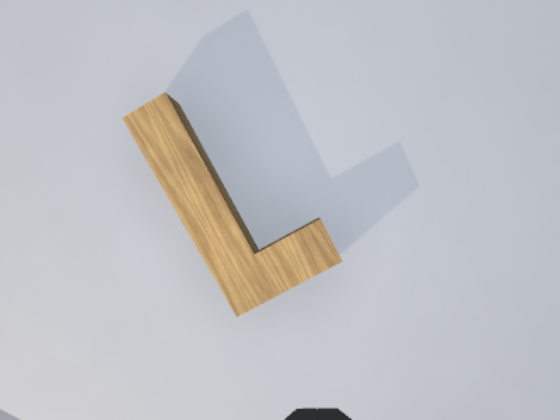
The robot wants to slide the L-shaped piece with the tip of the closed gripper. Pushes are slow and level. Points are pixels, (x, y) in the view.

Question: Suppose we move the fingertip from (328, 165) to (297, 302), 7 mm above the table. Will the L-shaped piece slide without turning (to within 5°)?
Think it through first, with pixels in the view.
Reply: In the view, it goes mostly down.
The center of mass is at (231, 222).
The push's line passes right of the center of mass.
Pushing down, right of the center of mass, turns it clockwise.
Answer: No
